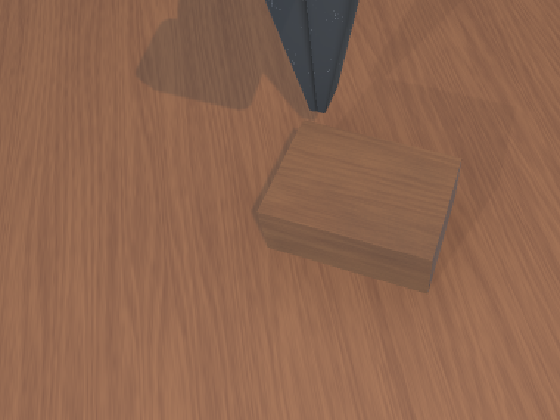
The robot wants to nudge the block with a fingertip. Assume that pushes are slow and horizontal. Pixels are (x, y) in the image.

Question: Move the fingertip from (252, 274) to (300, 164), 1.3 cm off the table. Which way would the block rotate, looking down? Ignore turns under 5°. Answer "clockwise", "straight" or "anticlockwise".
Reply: clockwise
